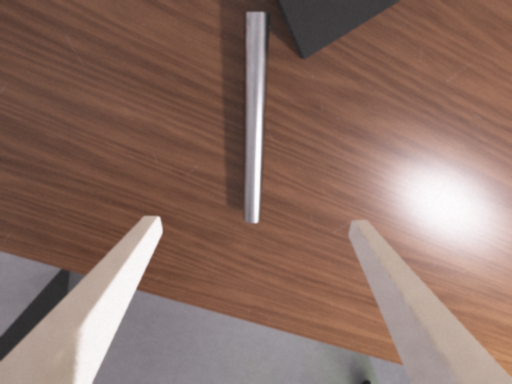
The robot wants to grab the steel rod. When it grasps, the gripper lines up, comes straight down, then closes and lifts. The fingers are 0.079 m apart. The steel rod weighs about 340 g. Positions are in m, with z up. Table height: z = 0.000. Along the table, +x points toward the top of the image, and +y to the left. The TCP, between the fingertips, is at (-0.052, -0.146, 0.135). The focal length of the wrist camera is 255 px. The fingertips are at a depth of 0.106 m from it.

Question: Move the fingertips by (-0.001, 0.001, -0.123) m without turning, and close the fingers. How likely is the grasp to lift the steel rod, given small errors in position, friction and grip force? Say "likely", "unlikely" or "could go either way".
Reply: could go either way

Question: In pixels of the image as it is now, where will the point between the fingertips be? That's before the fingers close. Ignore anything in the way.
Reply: (255, 137)

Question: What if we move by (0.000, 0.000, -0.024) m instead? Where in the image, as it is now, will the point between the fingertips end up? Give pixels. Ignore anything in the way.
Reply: (256, 196)
